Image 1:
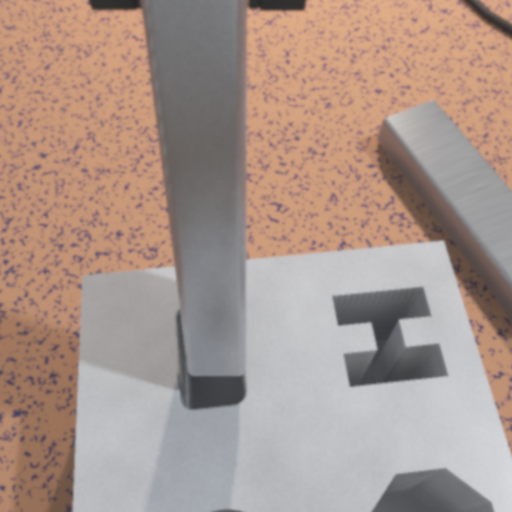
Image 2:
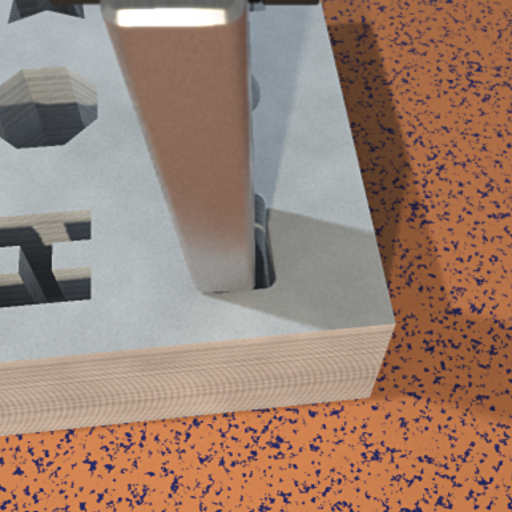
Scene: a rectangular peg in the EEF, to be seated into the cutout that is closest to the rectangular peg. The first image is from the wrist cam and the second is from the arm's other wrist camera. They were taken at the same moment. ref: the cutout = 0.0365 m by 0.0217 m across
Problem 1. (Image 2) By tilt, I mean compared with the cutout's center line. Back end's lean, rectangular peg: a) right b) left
b

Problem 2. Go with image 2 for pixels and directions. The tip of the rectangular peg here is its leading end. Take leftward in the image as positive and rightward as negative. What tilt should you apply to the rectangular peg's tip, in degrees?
2°

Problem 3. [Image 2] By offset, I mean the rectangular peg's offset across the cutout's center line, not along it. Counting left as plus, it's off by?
3.5 mm

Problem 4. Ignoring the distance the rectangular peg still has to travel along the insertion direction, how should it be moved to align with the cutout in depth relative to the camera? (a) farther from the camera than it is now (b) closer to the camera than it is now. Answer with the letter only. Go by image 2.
a

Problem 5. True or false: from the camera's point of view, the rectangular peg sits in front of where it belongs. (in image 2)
True

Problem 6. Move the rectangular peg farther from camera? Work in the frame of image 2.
Yes

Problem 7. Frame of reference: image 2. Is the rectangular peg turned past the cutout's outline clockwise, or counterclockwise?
clockwise

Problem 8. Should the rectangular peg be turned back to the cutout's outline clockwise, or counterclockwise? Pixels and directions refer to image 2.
counterclockwise

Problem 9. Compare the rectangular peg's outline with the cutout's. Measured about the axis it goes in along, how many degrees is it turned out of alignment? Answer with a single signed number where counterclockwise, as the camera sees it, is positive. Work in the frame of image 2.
-6 degrees

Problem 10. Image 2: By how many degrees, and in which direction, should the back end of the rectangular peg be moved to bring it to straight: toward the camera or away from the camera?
15°, away from the camera
